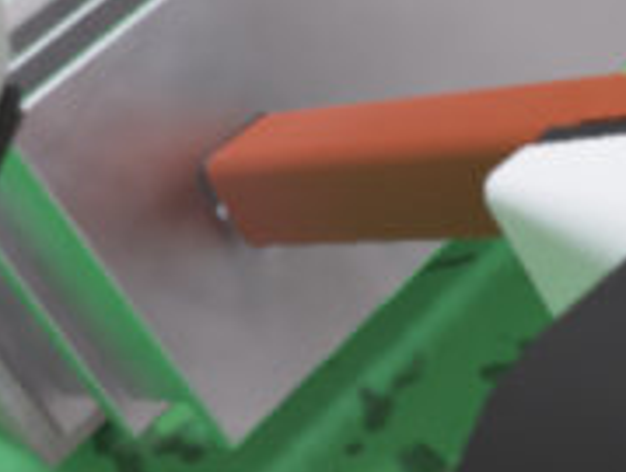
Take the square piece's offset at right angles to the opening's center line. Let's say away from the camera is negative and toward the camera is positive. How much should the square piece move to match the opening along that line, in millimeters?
-0.9 mm
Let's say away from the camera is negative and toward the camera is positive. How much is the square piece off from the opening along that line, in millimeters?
+0.9 mm
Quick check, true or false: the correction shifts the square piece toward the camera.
False
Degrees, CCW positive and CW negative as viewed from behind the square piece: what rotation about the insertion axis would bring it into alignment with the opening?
4.3°
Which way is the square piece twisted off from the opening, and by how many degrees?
Clockwise, 4.3°
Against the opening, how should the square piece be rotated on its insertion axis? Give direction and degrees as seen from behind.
Anticlockwise 4.3°
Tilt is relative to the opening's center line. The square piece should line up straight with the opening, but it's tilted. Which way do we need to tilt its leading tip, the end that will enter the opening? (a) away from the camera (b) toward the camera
a
